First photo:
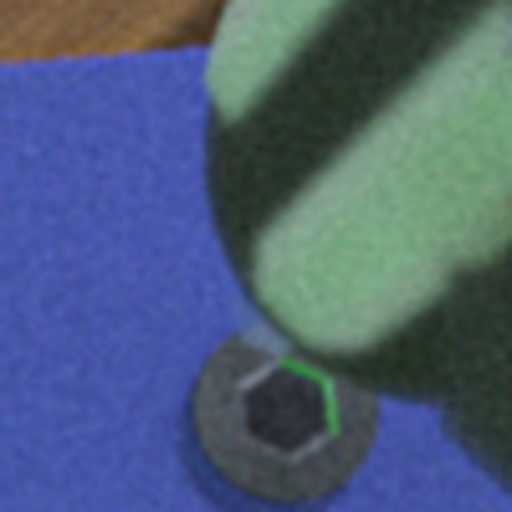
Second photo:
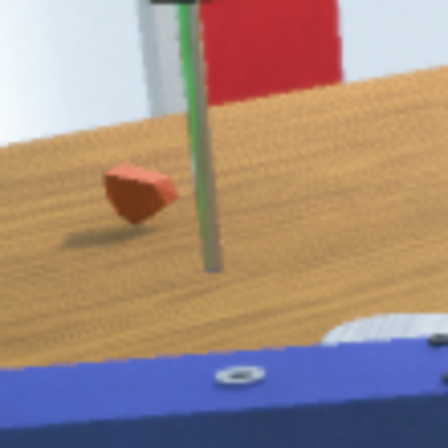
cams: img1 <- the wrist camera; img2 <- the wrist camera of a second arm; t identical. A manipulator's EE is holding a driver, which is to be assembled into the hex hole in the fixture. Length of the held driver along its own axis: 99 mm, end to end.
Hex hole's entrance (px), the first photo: (287, 409)
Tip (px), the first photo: (274, 315)
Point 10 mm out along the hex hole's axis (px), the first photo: (318, 387)
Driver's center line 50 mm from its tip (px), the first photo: (489, 132)
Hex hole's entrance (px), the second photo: (240, 374)
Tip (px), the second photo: (213, 270)
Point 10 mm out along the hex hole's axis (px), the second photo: (234, 315)
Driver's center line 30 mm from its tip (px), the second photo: (193, 74)
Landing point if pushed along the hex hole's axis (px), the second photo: (224, 371)
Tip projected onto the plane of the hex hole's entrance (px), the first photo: (224, 358)
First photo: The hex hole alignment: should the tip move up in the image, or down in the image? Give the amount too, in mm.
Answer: Down, 2.4 mm
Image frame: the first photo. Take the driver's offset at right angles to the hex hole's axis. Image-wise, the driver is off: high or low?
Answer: High
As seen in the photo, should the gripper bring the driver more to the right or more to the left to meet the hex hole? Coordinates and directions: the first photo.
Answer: It should bring it more to the right.
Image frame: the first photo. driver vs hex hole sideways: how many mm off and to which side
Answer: 2.8 mm, left
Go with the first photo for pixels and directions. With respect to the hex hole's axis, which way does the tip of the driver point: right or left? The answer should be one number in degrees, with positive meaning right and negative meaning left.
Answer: 0
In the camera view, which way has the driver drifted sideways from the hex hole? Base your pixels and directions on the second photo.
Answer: To the left
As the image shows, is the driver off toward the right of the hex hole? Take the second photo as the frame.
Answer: No
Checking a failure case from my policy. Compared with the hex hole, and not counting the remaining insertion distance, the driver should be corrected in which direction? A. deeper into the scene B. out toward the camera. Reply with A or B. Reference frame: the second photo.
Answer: B
